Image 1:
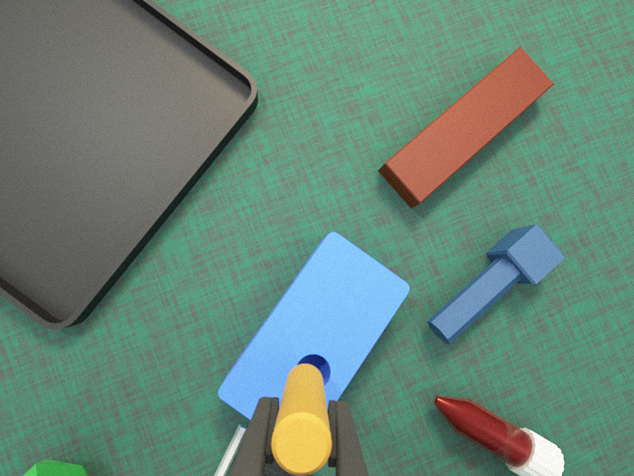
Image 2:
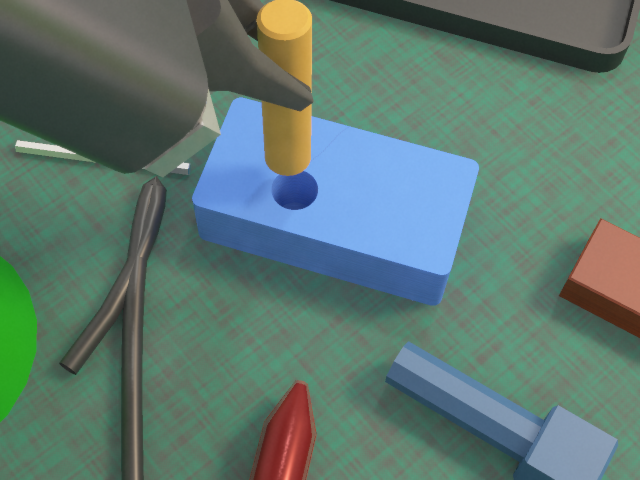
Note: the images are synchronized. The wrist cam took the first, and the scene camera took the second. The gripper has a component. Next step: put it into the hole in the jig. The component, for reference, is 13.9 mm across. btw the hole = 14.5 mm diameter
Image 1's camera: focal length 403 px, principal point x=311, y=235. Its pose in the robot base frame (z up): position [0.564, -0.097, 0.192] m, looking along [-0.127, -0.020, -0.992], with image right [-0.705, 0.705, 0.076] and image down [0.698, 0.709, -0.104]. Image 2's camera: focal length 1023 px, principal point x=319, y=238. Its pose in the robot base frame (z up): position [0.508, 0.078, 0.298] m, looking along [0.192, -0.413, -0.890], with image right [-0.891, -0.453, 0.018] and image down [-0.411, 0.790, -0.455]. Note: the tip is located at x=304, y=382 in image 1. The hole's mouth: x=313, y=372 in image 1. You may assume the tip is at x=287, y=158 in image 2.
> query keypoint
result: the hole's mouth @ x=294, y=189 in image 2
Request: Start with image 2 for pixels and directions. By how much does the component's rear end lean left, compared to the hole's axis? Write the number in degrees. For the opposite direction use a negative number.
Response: 0.3
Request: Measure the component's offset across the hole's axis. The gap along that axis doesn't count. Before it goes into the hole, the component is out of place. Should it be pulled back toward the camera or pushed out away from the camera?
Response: Pulled back
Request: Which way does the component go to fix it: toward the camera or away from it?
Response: Toward the camera, 3.7 mm.
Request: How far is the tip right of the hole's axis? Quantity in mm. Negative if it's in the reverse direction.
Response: -2.0
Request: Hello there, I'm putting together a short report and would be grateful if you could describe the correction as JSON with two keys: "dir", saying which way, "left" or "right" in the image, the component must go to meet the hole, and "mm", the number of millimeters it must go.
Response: {"dir": "right", "mm": 2.0}
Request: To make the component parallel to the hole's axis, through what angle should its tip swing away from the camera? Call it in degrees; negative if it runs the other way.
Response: 4.2
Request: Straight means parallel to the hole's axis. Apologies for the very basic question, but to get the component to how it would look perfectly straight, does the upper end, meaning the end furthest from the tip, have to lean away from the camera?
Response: No
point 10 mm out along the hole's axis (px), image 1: x=315, y=378
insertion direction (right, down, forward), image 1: [-0.08, 0.10, 0.99]
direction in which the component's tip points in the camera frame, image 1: [0.00, 0.12, 0.99]
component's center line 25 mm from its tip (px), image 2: x=286, y=106
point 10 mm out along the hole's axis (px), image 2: x=294, y=172
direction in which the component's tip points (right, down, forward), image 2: [-0.01, 0.52, 0.85]
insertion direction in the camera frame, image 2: [-0.02, 0.45, 0.89]
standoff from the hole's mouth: 12.1 mm
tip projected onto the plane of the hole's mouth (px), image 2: x=288, y=179
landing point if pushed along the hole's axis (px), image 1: x=303, y=374
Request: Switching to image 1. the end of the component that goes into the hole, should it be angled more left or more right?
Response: left
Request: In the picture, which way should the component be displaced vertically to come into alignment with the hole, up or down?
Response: Up
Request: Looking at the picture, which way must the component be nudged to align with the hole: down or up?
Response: Up
